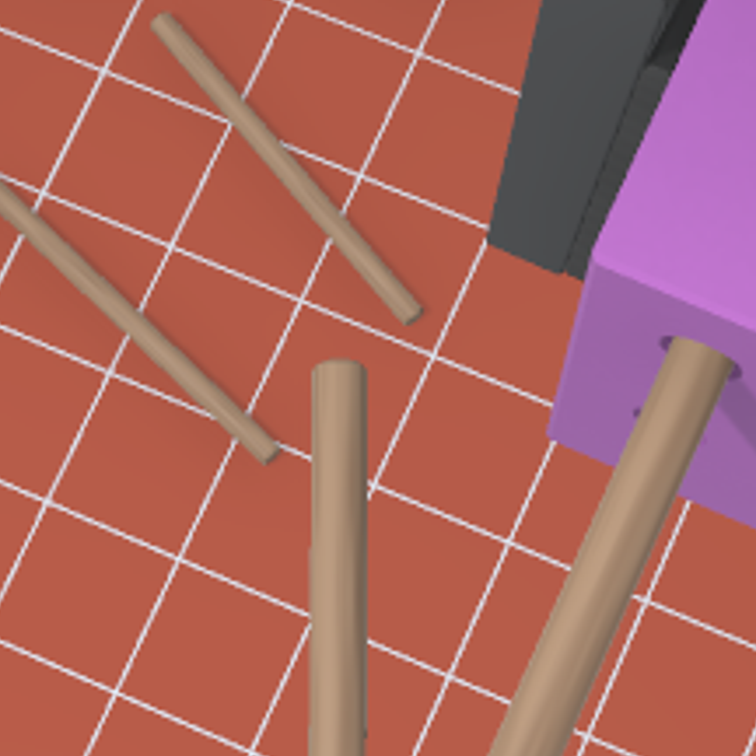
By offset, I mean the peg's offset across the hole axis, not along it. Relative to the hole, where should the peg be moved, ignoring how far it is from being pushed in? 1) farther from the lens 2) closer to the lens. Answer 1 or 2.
2
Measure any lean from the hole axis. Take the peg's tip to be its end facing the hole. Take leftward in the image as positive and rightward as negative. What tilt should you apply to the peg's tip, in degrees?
-24°
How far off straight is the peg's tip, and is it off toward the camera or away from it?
8°, away from the camera
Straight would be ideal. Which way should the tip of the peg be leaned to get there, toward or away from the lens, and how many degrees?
Toward the lens, 8°
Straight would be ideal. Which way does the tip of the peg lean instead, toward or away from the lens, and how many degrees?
Away from the lens, 8°
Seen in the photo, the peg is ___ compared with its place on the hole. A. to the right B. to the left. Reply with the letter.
B
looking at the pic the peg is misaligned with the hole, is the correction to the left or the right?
to the right
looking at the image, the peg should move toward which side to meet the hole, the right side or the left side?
the right side
